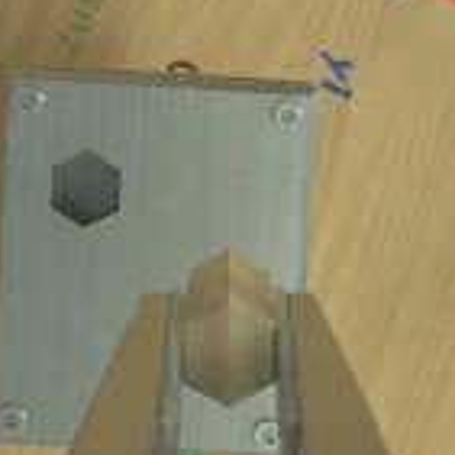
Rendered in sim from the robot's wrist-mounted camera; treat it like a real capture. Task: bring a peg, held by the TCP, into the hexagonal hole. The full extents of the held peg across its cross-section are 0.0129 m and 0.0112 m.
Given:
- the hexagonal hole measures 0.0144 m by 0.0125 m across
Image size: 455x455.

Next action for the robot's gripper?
Twist the peg 3.3° clockwise, as seen from its back end. Shift the peg 2.58 cm left and 1.00 cm up in the image. Then slide it straight in.
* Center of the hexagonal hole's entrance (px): (85, 188)
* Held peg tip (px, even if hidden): (229, 291)
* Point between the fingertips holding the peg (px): (229, 329)
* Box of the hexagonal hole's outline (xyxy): [50, 150, 121, 226]
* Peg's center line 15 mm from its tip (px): (229, 319)
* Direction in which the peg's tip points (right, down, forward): [0.01, -0.03, 1.00]
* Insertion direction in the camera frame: [0.00, -0.02, 1.00]
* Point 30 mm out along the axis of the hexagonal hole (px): (56, 213)

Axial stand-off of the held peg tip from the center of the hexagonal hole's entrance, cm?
Unclear from nearly end-on: about 2.60 to 4.50 cm. A side view would help.
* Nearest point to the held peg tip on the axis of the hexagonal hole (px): (47, 220)
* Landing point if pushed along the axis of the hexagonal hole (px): (229, 244)
